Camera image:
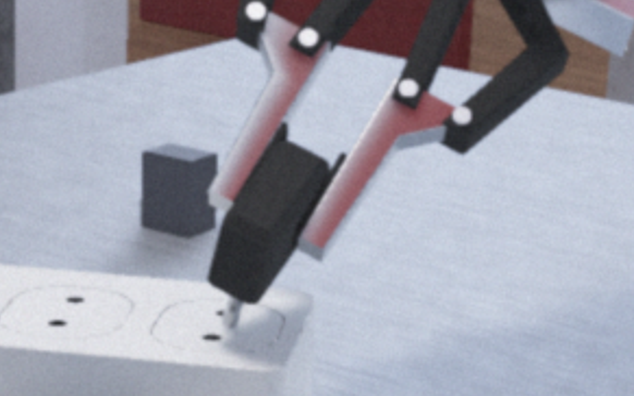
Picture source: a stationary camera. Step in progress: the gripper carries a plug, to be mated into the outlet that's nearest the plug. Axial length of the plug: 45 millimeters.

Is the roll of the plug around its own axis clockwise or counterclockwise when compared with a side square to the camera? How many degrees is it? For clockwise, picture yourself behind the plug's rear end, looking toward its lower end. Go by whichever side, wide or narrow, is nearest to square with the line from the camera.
15 degrees clockwise

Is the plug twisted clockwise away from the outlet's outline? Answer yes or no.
Yes

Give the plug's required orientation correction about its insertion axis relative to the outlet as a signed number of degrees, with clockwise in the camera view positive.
-14°

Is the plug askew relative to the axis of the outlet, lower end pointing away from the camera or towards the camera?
away

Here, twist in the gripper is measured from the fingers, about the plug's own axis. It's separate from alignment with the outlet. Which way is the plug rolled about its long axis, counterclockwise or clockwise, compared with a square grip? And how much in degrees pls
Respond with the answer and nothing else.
0 degrees

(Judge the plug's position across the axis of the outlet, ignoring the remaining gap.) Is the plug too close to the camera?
No.
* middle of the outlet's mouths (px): (218, 325)
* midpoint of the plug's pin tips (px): (246, 298)
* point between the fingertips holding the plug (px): (265, 226)
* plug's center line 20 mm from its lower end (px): (260, 249)
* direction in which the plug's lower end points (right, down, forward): [-0.18, 0.58, 0.79]
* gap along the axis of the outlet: 6 mm
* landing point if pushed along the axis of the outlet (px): (245, 319)
